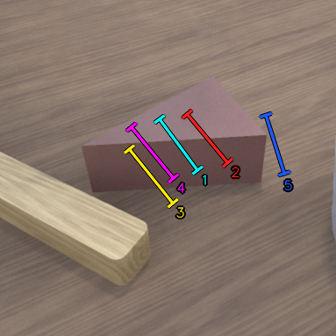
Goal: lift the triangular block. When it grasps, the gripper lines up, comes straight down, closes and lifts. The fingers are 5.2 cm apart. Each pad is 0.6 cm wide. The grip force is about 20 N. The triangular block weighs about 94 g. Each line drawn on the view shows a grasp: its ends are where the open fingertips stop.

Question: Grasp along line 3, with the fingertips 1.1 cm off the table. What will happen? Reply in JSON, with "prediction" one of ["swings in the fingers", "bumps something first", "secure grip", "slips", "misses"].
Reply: {"prediction": "secure grip"}
